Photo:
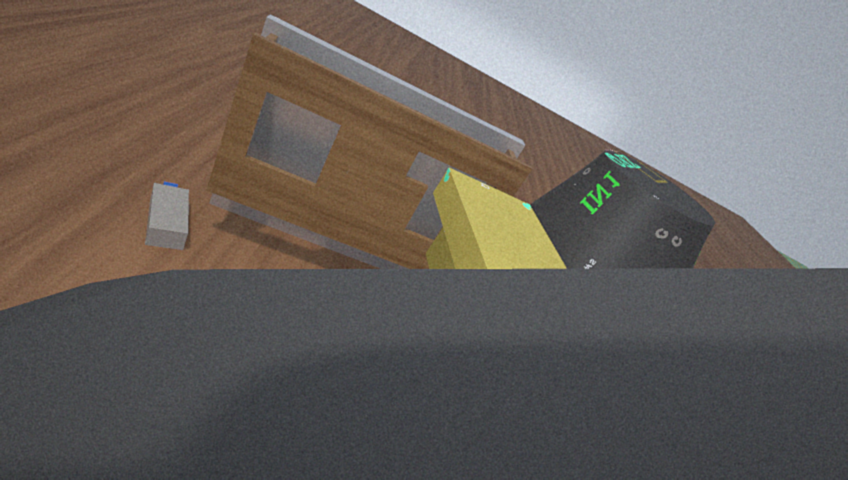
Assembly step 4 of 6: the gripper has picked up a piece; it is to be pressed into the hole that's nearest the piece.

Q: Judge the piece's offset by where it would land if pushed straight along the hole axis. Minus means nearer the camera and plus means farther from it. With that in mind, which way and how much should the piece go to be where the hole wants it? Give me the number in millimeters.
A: +8.9 mm
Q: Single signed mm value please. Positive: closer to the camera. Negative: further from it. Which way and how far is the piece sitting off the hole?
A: 8.9
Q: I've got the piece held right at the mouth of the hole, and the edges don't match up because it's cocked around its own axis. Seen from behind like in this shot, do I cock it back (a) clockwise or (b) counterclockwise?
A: b
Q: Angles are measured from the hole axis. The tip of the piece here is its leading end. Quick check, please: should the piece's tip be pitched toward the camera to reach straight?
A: No
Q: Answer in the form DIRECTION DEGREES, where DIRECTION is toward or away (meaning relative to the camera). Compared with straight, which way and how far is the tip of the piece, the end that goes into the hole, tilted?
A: toward 4
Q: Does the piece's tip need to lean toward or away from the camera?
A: It needs to lean away from the camera.
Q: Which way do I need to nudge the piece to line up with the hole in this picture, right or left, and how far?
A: Left, 9.1 mm
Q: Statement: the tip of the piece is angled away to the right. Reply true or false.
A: false
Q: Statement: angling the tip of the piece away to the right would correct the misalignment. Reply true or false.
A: true
